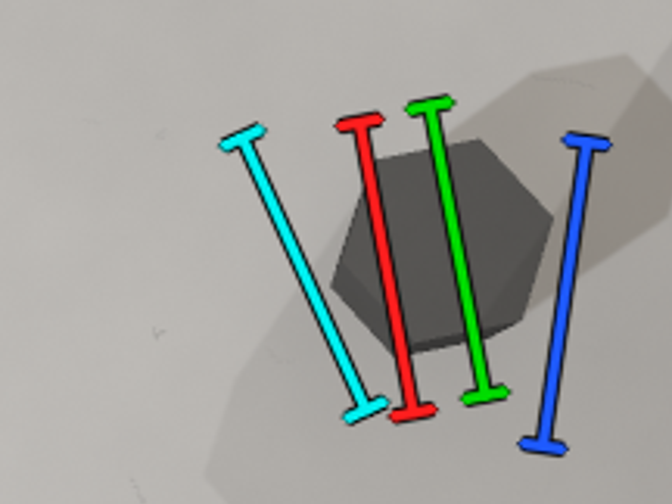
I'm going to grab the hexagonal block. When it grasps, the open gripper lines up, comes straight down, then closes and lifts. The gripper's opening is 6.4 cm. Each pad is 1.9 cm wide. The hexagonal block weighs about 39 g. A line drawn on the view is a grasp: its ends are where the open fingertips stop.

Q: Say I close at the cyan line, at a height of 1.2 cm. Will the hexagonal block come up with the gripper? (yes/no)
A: no
